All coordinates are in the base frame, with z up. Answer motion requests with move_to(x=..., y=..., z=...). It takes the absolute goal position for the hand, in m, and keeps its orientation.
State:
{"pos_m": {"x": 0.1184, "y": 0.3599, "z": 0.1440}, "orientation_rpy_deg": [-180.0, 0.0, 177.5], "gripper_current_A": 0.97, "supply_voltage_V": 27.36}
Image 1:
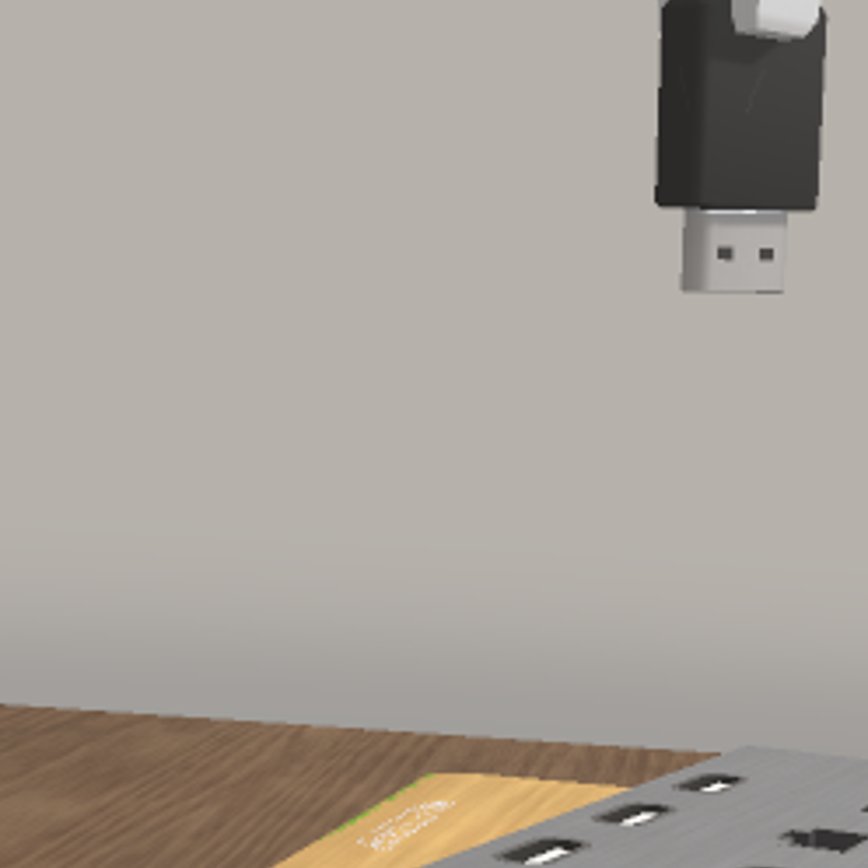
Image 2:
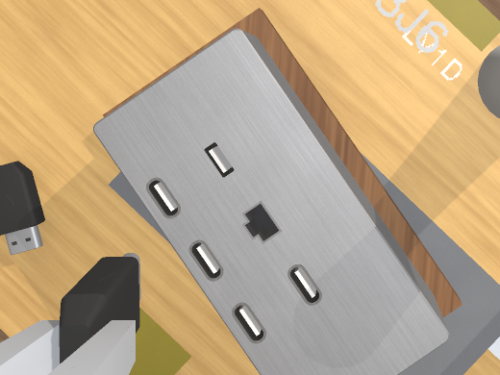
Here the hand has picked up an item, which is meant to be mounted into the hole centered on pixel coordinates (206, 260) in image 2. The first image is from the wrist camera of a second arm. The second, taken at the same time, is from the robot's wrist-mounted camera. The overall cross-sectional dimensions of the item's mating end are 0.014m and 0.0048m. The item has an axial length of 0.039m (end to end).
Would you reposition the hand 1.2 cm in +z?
move_to(x=0.1184, y=0.3599, z=0.1560)
